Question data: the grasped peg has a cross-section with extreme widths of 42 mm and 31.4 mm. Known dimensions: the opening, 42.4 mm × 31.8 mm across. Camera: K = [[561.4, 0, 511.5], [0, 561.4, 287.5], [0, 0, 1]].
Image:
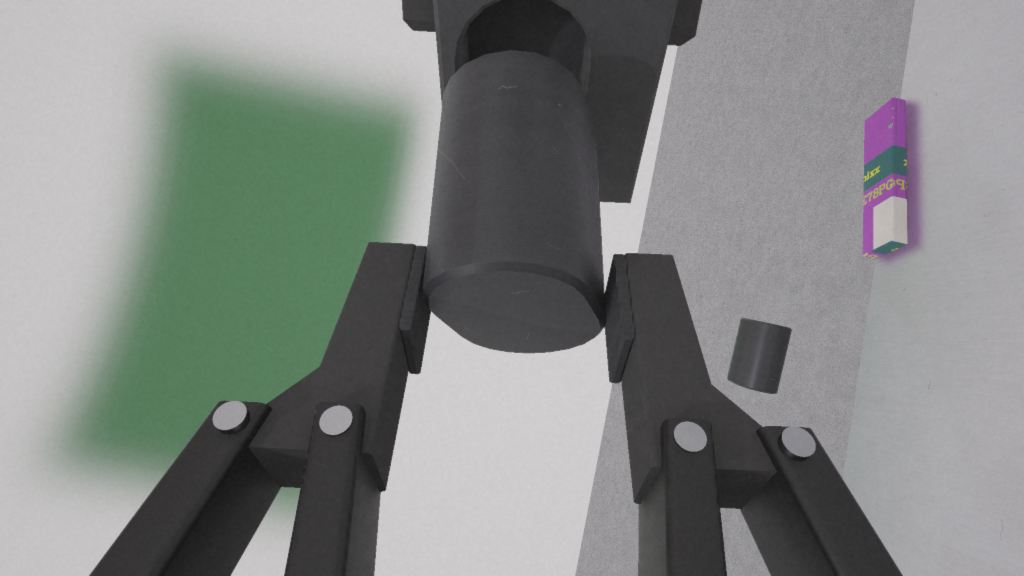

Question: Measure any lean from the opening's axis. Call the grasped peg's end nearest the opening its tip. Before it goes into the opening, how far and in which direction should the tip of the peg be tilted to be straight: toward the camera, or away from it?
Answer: 14.4° away from the camera
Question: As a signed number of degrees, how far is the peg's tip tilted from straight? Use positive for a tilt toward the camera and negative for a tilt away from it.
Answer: +14.4°
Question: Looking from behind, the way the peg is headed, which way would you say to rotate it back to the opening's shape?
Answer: Clockwise.
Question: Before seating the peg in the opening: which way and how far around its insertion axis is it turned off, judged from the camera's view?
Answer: counterclockwise 21.5°
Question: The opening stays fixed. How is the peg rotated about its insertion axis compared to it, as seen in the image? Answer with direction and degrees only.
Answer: counterclockwise 21.5 degrees
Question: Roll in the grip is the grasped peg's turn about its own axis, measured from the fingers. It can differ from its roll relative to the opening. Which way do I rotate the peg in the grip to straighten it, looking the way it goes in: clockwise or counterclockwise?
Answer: clockwise
